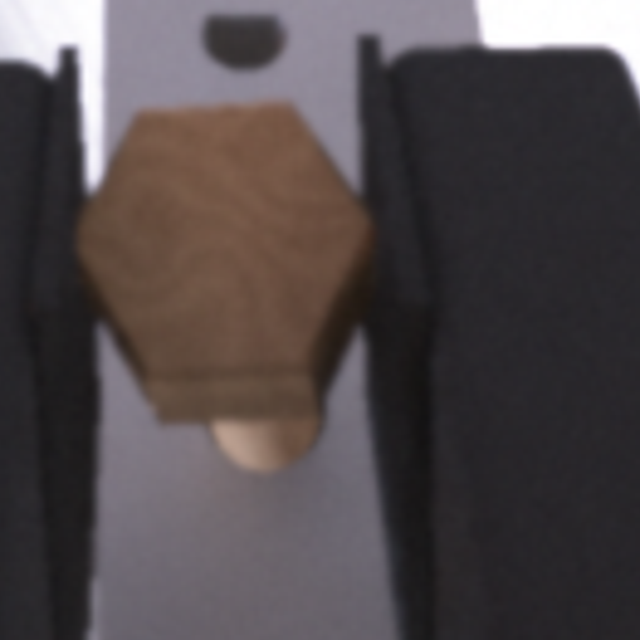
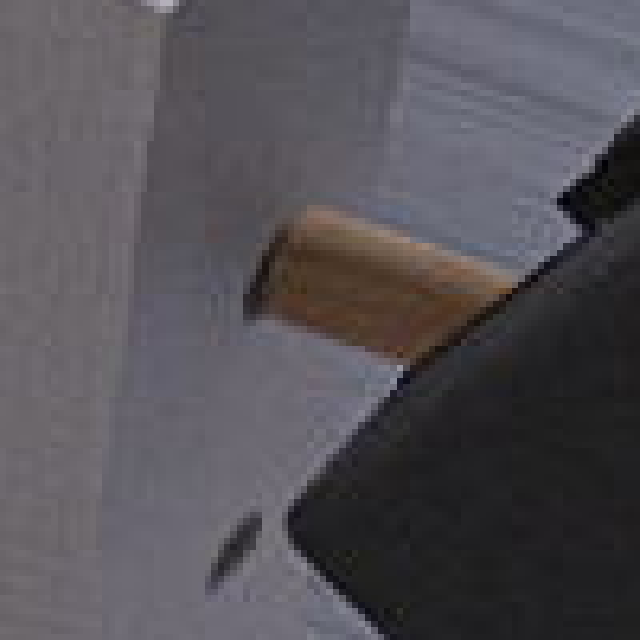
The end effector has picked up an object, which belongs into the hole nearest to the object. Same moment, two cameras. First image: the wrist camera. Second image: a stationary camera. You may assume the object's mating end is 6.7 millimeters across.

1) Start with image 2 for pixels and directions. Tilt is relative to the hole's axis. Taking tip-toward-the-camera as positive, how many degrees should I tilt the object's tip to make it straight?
6.4 degrees

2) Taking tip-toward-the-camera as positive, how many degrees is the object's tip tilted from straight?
-6.4 degrees

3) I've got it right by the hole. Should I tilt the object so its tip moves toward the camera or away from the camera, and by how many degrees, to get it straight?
Tip toward the camera, 6.4°

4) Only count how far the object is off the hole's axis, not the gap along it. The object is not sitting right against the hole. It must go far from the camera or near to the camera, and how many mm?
Far from the camera, by 0.6 mm.

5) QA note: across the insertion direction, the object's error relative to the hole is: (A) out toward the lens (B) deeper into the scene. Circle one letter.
A

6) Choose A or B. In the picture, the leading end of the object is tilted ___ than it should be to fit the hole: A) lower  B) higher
A

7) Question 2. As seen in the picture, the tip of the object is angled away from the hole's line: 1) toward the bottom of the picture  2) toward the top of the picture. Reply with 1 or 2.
1

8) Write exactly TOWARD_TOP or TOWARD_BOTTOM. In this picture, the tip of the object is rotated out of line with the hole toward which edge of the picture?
TOWARD_BOTTOM
